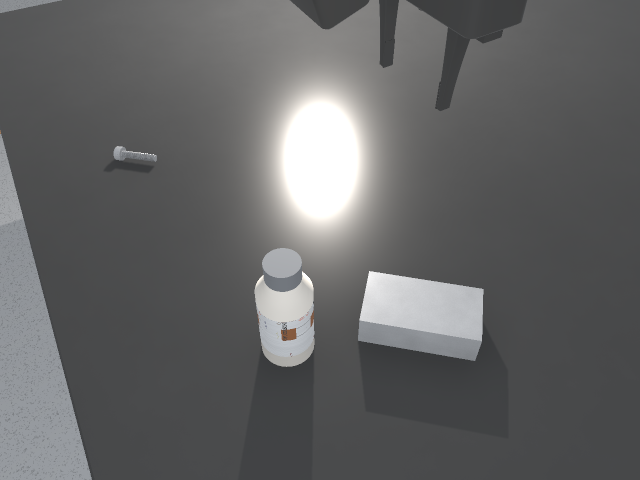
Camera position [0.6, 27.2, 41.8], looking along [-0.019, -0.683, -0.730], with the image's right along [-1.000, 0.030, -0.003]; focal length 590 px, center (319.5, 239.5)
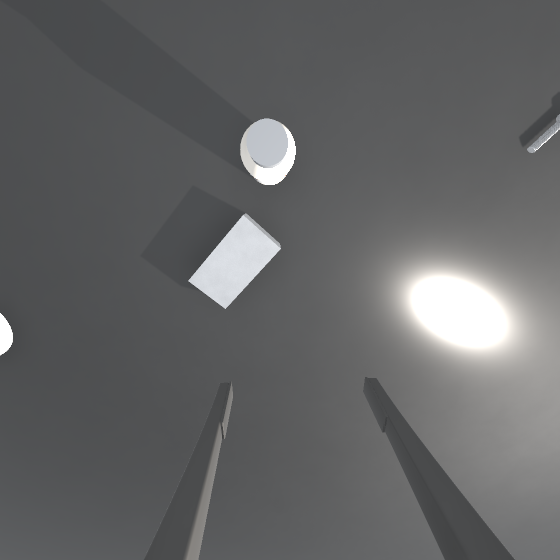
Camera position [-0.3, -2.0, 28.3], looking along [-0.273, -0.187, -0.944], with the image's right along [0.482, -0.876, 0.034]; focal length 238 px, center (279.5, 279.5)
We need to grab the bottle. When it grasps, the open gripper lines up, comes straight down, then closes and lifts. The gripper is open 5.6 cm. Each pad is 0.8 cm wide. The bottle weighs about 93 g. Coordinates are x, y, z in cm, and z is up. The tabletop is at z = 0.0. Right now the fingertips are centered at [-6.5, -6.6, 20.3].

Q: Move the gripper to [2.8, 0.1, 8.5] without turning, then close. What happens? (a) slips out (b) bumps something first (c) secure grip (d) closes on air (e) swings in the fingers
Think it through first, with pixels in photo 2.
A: Open fingertips: [228, 142] and [304, 142]
Their height above the table: 8.5 cm
Way in: clear.
The fingers overlap it by 1.8 cm from their tips.
Width at the pads: 2.8 cm
Once gripped, the pads press on it about 15° from head-on.
Weight: about 93 g
Center of mass: [268, 156], 0.4 cm horizontally from the middle of where it's gripped
The pads can hold that.
Answer: c

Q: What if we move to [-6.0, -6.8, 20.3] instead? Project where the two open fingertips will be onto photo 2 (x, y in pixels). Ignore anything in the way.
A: [242, 382] and [375, 378]

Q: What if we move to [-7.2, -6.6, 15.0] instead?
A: [240, 333] and [327, 331]

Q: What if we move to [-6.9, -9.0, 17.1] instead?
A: [277, 366] and [373, 363]

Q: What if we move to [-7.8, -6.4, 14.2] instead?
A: [235, 332] and [317, 330]
